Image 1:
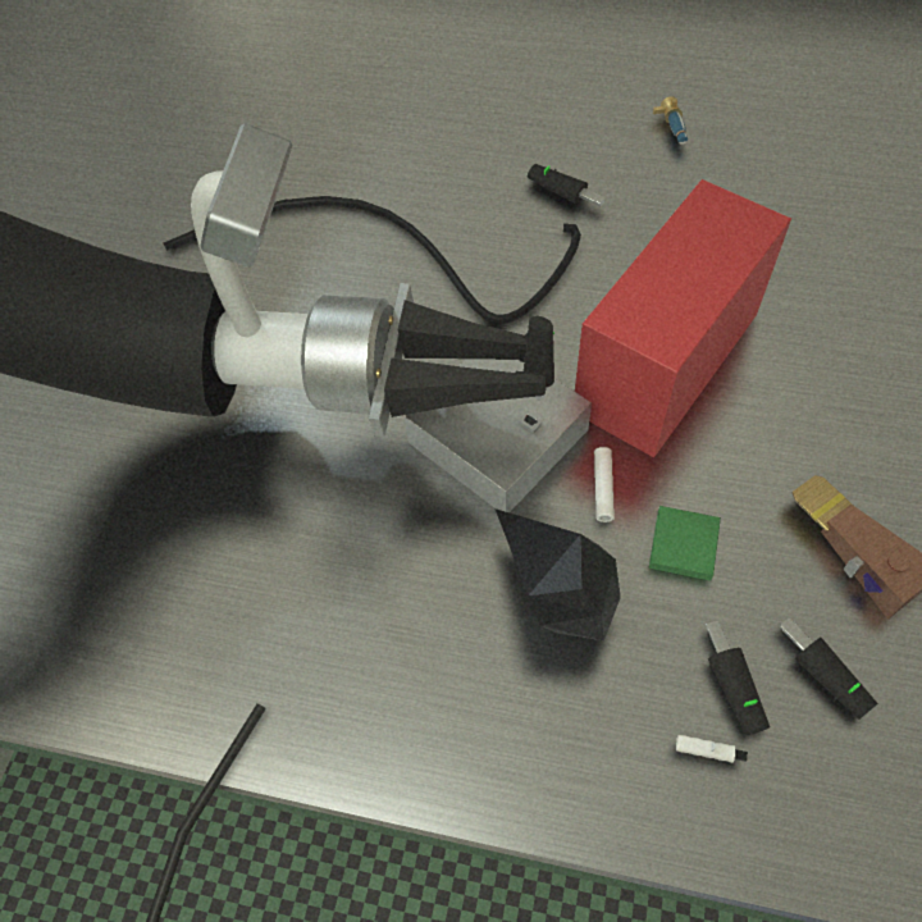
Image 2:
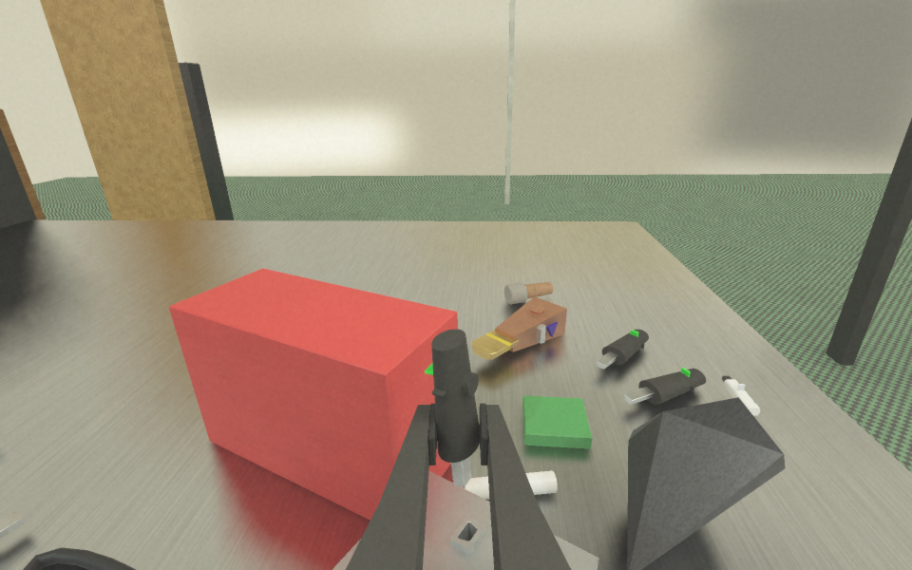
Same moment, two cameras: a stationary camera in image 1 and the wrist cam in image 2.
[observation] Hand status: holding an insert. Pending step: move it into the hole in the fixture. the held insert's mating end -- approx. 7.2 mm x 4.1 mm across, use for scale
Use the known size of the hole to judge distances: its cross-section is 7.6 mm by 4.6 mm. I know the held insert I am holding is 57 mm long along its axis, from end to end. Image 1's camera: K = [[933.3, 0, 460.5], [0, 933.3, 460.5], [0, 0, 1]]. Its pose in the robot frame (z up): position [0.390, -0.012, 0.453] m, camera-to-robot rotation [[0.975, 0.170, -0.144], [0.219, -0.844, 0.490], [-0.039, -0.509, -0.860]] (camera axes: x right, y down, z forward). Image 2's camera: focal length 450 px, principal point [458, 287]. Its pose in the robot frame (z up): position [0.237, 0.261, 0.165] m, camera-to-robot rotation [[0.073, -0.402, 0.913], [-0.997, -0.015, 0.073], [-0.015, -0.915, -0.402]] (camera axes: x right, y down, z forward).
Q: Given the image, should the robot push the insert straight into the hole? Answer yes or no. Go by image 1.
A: No. Tilt the insert's back end 4° toward the camera, pivoting on its tip. Twist it 4° clockwise, as seen from its back end. Move the insert 3 mm left and 1 mm toward the camera. Then push it straight in.
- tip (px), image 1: [537, 396]
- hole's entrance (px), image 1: [530, 420]
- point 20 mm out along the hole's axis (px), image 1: [531, 399]
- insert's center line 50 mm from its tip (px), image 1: [540, 333]
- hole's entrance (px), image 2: [468, 532]
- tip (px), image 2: [463, 479]
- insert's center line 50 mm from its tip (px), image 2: [450, 358]
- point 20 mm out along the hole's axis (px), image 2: [467, 491]
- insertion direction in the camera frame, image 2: [0.02, 0.92, 0.40]
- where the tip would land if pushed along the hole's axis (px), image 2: [463, 523]
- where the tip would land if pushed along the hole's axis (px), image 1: [536, 418]

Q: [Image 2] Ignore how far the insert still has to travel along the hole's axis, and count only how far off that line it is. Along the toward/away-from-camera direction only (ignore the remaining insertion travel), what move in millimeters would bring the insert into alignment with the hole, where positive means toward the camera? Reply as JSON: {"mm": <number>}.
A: {"mm": 3}
